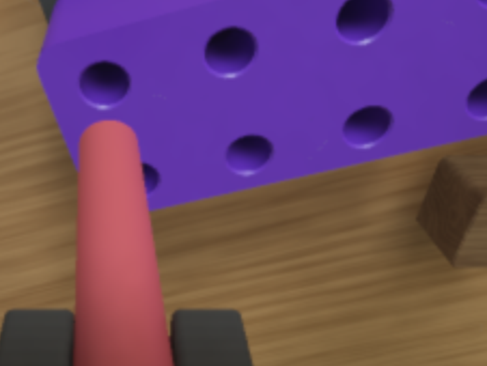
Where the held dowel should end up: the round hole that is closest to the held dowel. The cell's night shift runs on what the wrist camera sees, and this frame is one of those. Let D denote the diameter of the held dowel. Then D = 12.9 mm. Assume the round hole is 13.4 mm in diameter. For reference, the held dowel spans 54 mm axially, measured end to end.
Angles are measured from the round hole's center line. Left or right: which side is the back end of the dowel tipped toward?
Right
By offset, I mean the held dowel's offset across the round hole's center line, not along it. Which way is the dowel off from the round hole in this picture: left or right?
right
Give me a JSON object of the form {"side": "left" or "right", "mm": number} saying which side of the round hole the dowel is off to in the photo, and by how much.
{"side": "right", "mm": 1.1}
